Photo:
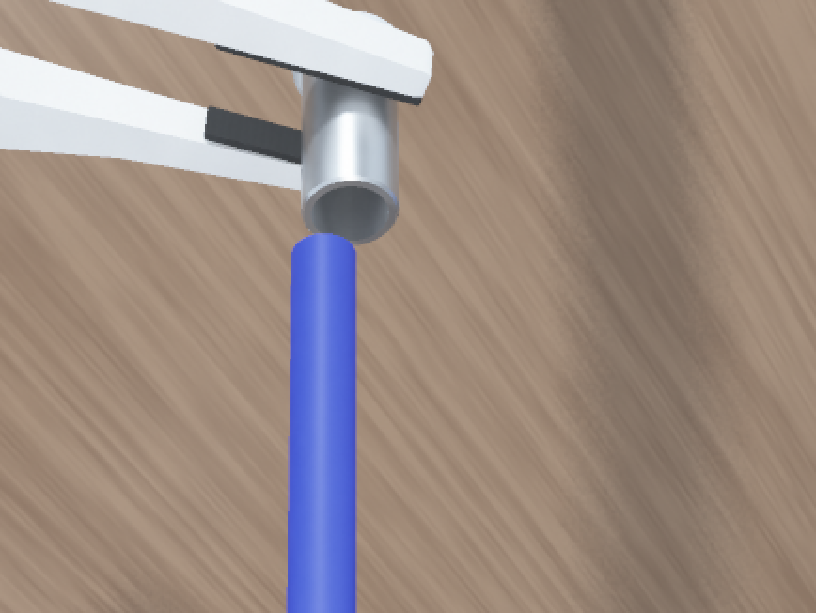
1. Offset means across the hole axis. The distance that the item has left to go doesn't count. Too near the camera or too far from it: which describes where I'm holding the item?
Too near the camera.

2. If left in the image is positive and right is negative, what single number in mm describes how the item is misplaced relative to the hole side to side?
+4 mm

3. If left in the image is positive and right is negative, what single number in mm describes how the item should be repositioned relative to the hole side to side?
-4 mm

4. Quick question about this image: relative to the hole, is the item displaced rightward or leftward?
It's displaced leftward.
